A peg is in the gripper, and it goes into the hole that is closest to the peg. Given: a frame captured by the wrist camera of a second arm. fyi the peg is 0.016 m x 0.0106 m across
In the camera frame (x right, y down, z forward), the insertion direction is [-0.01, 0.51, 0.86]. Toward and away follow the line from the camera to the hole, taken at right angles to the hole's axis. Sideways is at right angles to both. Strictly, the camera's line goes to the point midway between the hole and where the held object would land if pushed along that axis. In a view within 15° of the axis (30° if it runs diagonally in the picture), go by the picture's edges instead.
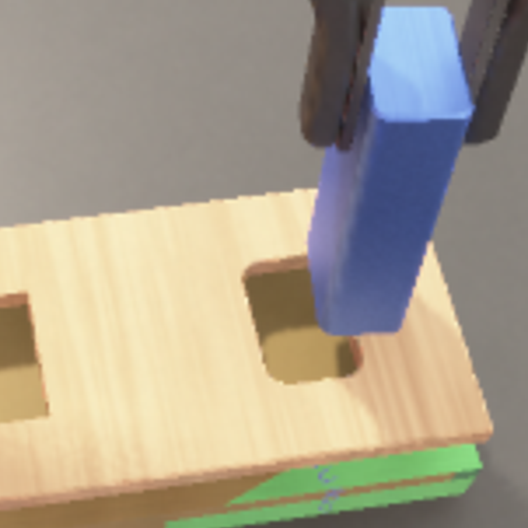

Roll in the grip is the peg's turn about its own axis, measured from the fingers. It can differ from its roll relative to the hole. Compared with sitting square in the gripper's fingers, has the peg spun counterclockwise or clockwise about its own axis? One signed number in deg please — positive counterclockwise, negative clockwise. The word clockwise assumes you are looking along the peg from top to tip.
0
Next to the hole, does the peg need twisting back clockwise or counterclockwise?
counterclockwise
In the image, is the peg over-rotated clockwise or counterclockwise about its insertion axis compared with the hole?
clockwise
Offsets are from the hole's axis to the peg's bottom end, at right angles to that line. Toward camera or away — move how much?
4 mm toward the camera.
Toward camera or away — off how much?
4 mm away from the camera.
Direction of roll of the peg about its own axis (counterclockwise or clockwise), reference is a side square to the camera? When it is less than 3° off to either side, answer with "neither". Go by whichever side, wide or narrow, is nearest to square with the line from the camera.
counterclockwise
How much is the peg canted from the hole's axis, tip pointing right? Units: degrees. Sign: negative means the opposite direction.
4
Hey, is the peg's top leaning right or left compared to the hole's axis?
left
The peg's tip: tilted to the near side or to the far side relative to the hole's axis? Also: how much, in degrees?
4° to the near side
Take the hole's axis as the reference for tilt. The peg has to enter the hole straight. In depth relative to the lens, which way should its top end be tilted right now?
Toward the lens
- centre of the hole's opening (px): (301, 317)
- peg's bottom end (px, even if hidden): (353, 283)
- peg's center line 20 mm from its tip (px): (378, 188)
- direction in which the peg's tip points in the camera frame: [0.02, 0.59, 0.81]
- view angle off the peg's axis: 35°
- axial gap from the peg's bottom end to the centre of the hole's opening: 6 mm
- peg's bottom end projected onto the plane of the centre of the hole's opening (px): (344, 303)
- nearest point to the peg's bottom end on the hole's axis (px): (309, 297)
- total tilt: 6°
